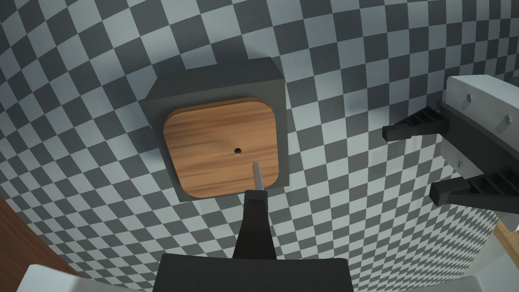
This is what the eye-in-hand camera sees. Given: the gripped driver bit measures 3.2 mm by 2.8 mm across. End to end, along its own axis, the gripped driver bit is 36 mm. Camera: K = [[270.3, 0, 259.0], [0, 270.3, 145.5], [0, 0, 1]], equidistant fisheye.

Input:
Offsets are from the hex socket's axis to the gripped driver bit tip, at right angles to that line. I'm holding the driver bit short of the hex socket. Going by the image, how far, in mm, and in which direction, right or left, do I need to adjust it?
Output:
6.8 mm, left

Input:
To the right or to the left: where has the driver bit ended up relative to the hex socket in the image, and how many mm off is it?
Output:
To the right, 6.8 mm

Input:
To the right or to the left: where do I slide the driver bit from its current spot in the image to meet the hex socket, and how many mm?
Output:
To the left, 6.8 mm
